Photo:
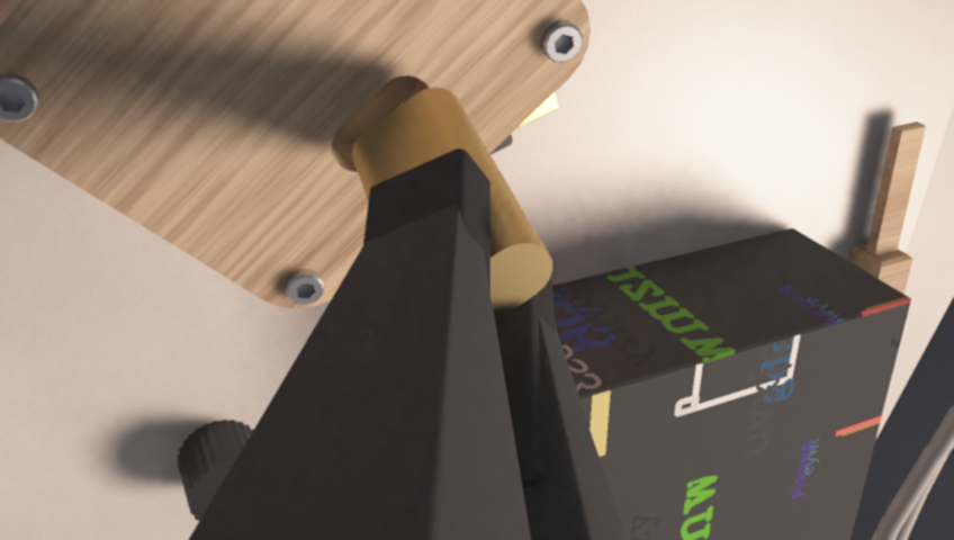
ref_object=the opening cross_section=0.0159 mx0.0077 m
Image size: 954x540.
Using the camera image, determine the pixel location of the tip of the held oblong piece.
[407, 133]
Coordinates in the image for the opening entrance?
[382, 125]
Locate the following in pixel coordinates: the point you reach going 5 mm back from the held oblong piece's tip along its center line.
[416, 152]
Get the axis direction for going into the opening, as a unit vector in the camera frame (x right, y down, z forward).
[-0.29, -0.57, 0.77]
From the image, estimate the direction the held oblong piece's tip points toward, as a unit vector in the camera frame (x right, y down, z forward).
[-0.29, -0.59, 0.75]
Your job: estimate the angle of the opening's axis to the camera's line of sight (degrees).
29°
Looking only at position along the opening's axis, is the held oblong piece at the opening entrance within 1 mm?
No
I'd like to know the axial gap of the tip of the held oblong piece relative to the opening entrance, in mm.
4.8 mm
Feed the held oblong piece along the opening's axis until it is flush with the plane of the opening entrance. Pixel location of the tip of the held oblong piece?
[398, 115]
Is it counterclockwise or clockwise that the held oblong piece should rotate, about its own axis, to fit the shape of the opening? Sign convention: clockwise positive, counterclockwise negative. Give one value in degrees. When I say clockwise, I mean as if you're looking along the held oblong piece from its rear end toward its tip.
-9
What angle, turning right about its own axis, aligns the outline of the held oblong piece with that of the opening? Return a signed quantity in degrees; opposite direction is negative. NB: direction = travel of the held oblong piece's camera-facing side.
-9
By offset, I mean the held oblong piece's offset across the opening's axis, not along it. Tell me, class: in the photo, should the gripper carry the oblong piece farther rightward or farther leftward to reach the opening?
It should carry it farther leftward.
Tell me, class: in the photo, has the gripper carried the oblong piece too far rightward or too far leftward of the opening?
It has carried it too far rightward.
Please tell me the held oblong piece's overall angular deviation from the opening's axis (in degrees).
1°
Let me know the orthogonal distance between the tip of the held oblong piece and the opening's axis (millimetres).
2.5 mm
